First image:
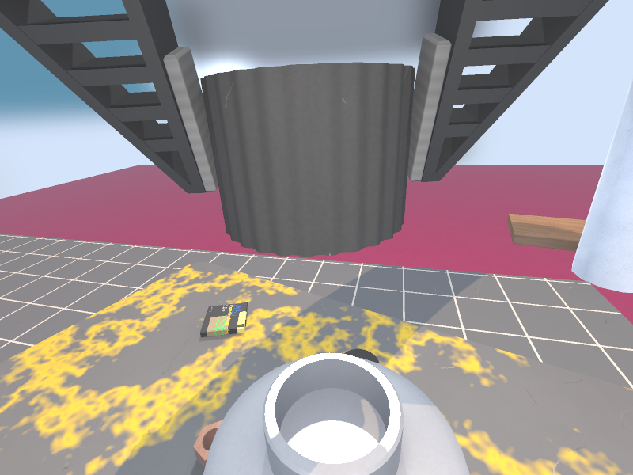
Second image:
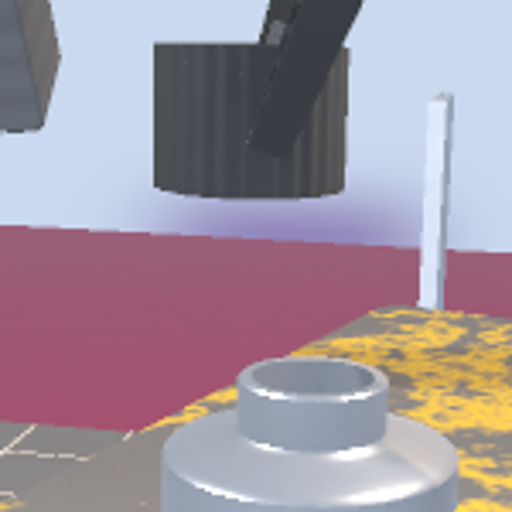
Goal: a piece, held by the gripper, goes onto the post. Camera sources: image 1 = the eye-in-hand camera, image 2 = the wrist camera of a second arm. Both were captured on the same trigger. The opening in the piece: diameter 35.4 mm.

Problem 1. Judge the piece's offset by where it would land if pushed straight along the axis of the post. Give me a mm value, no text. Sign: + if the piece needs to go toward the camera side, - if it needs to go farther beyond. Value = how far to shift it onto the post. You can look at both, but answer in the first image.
15.3

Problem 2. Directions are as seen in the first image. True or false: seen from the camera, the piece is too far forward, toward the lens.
False

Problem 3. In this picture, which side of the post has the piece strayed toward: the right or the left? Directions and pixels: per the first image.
It has strayed toward the left.

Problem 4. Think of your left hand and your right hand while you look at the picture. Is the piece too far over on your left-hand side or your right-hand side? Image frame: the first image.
It's too far over on the left-hand side.
